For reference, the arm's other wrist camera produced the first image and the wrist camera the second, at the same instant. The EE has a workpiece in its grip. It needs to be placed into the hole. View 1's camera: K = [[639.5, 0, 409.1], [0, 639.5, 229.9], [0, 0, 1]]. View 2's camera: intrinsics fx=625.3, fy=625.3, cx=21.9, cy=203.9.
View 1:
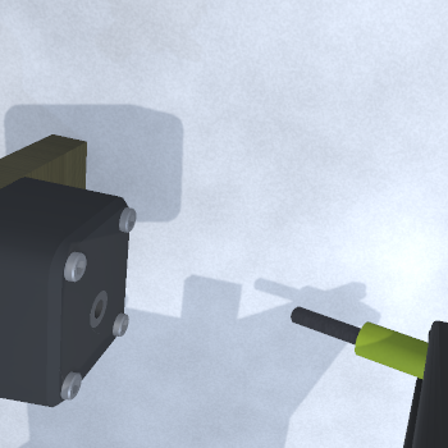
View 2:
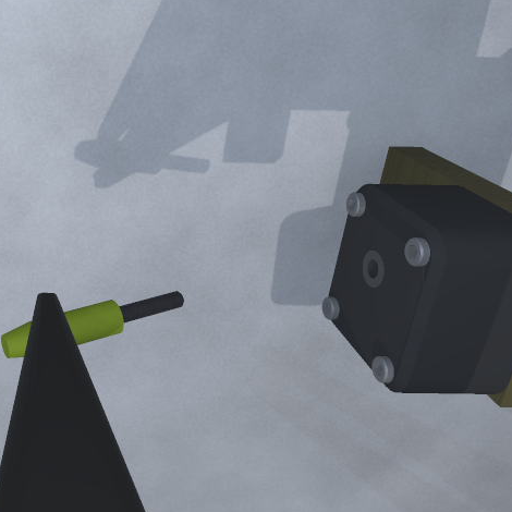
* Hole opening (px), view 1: (98, 308)
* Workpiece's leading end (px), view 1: (293, 313)
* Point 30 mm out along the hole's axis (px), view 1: (226, 333)
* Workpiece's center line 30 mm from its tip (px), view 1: (411, 355)
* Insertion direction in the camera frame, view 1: [-0.97, -0.21, -0.08]
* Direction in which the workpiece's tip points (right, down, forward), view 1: [-0.92, -0.27, 0.29]
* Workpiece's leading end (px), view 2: (180, 298)
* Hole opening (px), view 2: (373, 268)
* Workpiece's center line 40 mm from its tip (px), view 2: (27, 340)
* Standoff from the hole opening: 4.5 cm
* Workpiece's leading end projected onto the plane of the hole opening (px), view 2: (364, 301)
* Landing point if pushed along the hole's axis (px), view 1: (100, 275)
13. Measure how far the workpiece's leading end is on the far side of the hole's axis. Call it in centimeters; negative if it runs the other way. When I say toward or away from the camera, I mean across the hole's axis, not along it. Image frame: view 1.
-0.5
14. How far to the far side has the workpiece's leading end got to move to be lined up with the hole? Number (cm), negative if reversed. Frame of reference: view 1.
0.5
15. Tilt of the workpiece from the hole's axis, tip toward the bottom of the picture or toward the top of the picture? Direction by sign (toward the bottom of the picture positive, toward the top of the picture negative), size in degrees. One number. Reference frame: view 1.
-8
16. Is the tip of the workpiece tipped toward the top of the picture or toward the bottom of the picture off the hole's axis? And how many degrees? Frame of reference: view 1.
Up, 8°
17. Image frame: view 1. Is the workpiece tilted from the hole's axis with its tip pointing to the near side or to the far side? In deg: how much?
Far side, 20°
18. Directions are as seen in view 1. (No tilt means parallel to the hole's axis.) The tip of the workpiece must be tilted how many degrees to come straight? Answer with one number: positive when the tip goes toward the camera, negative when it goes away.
+20°
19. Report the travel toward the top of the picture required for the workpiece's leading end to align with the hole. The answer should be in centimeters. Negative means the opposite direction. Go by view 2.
0.8
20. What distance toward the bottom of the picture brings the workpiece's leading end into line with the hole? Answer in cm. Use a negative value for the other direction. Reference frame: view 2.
-0.8
